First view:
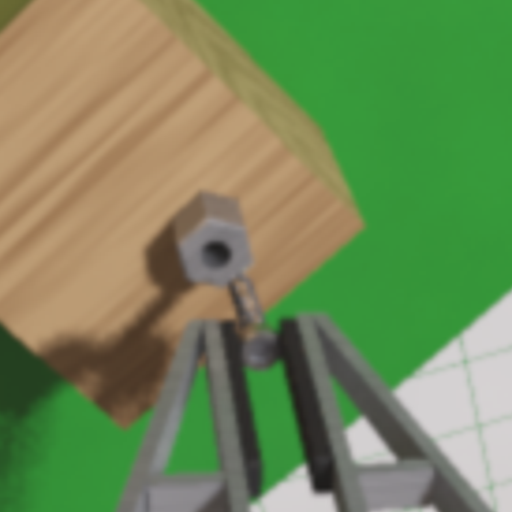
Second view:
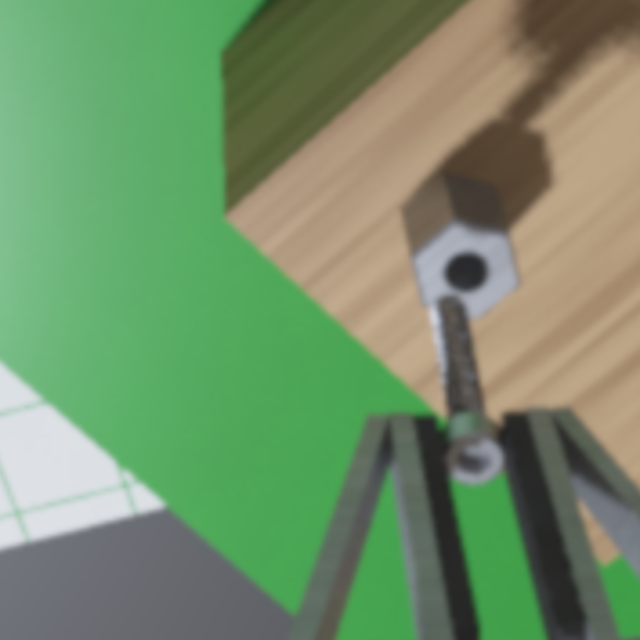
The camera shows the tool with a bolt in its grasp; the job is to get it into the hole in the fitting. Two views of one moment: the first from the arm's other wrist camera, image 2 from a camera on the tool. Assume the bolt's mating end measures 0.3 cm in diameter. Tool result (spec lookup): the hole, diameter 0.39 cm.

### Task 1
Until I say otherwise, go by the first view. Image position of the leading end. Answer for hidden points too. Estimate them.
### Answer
[240, 285]
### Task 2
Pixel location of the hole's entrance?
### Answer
[215, 254]
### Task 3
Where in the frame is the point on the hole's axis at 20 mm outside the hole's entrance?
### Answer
[230, 327]
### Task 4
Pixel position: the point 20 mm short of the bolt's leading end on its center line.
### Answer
[261, 352]
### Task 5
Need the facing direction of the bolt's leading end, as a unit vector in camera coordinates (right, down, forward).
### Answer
[0.01, -0.22, 0.97]
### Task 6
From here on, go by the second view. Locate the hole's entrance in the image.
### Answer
[466, 272]
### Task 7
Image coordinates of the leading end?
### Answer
[449, 309]
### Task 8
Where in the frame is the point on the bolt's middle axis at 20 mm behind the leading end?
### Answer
[474, 460]
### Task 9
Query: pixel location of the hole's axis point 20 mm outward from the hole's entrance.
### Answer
[496, 396]
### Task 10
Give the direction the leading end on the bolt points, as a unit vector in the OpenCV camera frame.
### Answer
[0.03, -0.44, 0.90]
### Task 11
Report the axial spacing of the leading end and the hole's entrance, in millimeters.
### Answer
8 mm
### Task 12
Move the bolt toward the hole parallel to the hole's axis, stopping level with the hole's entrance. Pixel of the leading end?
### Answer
[439, 265]
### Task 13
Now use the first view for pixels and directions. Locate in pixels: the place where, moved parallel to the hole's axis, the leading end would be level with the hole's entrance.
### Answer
[234, 259]
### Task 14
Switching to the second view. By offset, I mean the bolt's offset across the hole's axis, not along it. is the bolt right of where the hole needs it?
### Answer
no
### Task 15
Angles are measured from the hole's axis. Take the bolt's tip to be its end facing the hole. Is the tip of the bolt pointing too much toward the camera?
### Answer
Yes
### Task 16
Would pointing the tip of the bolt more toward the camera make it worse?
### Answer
Yes
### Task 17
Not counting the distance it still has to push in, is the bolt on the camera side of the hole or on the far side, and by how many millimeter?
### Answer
On the camera side, 1 mm.
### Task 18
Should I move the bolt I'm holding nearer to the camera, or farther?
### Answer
I should move it farther.
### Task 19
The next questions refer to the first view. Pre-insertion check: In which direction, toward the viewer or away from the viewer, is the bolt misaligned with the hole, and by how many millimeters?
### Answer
Away from the viewer, 1 mm
